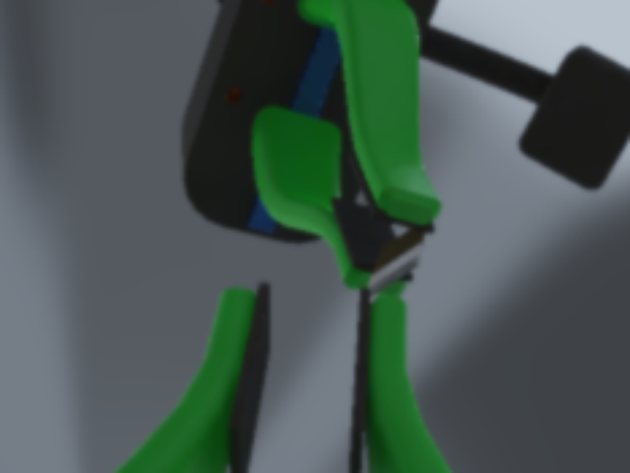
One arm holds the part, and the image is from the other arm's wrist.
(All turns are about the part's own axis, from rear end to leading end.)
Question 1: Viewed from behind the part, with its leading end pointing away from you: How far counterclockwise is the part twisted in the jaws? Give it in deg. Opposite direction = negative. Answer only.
31

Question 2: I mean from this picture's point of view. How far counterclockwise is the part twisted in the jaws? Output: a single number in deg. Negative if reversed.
-31

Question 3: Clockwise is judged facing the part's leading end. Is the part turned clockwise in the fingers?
yes

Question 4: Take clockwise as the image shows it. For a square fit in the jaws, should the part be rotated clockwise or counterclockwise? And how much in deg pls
31° counterclockwise
